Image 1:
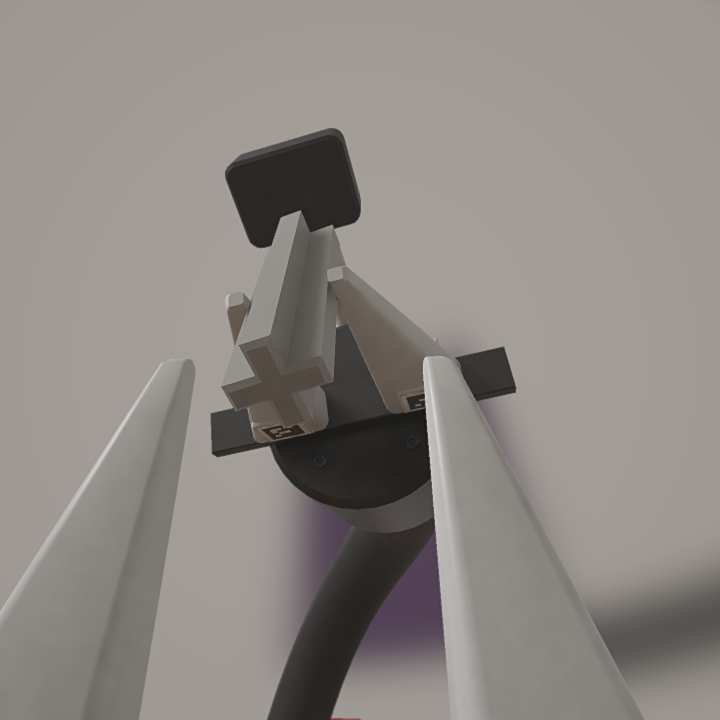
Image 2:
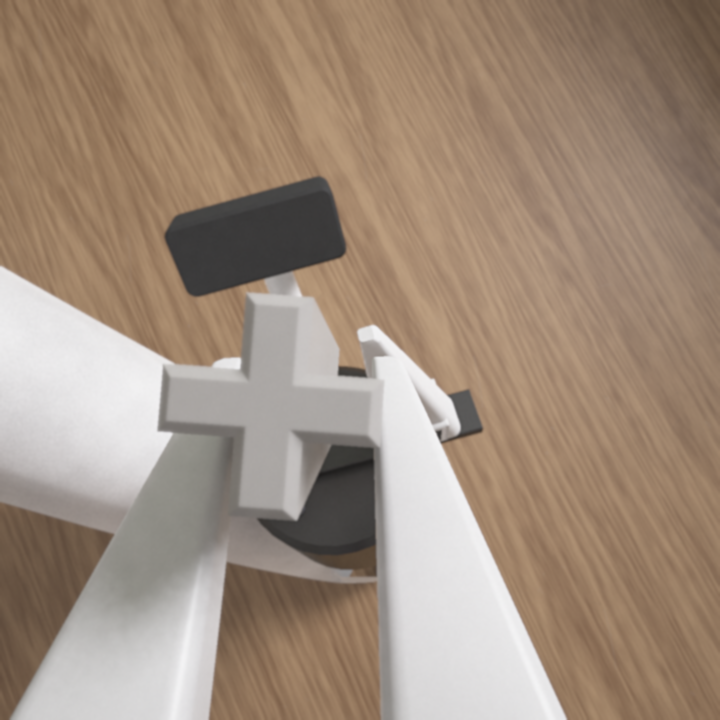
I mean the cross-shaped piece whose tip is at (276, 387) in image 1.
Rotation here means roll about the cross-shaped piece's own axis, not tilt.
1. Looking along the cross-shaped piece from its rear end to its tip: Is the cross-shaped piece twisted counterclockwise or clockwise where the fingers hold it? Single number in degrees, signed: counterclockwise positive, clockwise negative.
-5
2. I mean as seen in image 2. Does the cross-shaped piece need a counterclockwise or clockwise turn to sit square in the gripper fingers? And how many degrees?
Counterclockwise, 5°
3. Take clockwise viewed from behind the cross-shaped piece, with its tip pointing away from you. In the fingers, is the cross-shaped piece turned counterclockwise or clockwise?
Clockwise
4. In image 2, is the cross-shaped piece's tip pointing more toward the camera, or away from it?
Away
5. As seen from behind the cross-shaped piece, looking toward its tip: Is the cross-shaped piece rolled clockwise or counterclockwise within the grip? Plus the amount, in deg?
Clockwise, 5°
